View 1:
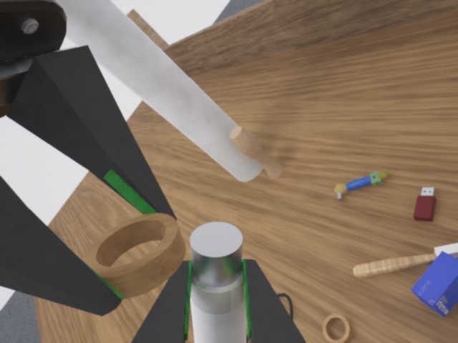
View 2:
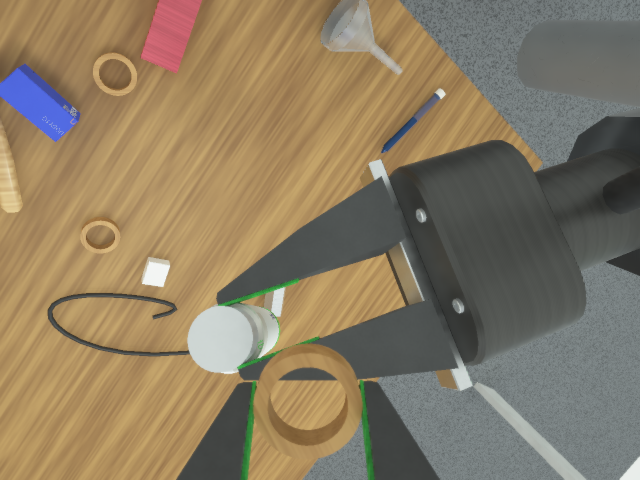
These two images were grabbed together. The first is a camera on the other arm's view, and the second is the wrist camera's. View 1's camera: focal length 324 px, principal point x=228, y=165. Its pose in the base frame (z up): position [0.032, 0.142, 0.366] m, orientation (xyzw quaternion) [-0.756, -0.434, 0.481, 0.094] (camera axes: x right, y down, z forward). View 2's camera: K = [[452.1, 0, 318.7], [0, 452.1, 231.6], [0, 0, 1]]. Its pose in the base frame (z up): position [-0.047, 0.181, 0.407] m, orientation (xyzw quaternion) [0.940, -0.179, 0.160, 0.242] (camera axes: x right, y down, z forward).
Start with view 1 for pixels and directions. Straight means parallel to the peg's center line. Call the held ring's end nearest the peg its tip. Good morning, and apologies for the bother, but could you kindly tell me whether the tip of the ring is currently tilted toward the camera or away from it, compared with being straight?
Toward
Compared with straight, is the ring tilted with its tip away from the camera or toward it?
It's tilted with its tip toward the camera.
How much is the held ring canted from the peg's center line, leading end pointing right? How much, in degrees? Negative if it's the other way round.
13
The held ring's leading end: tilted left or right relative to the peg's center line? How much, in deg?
13° right
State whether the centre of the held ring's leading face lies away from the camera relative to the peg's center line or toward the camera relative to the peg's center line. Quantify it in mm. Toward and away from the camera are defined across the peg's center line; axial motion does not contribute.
18 mm toward
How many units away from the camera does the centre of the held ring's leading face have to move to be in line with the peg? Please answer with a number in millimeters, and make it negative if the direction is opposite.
18
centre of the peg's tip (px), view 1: x=216, y=238
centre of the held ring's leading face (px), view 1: x=141, y=262
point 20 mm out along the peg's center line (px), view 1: x=214, y=197
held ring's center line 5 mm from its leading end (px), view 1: x=136, y=251
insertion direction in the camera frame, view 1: [0.01, 0.88, 0.48]
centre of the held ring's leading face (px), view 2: x=308, y=393
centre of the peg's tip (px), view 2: x=220, y=338
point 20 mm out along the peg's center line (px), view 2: x=206, y=341
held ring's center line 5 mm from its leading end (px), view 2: x=308, y=400
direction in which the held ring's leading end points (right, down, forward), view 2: [-0.02, -0.06, 1.00]
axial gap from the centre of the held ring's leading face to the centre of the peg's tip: 10 mm
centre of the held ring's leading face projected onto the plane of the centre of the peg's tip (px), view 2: x=308, y=388
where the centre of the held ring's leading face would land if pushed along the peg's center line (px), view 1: x=145, y=283
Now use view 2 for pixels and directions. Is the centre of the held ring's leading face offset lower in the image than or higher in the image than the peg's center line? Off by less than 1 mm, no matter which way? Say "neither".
lower
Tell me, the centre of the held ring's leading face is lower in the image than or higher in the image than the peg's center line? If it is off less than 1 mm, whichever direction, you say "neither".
lower
